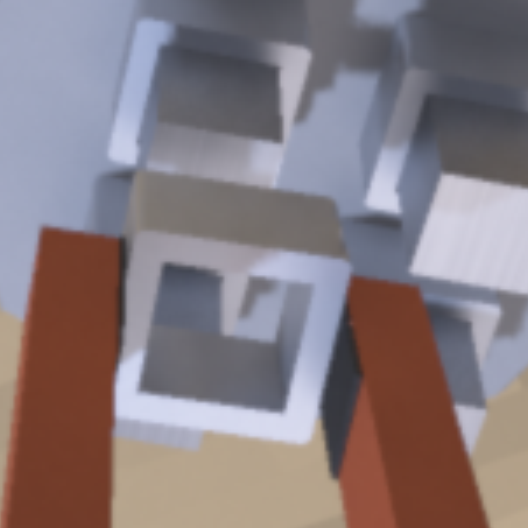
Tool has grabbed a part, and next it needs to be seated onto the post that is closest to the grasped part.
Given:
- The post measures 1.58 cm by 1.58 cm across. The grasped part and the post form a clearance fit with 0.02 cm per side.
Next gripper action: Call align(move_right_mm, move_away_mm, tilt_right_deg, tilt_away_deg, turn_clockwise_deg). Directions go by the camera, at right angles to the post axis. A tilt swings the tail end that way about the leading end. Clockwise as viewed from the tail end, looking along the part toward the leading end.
align(-1.3, 2.4, -3, 8, 1)

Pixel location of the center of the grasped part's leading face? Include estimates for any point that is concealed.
(218, 270)

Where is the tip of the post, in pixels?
(207, 184)

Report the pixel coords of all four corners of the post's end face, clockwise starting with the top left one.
(157, 121), (284, 144), (255, 245), (132, 223)

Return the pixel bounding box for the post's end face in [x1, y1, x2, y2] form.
[132, 121, 284, 245]

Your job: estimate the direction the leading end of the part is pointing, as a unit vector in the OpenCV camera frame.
[0.00, -0.31, 0.95]

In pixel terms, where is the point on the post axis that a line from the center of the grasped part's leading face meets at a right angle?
(207, 287)

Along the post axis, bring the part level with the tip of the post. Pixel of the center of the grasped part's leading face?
(217, 168)

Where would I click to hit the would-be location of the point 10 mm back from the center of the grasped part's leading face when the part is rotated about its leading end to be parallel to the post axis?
(218, 330)
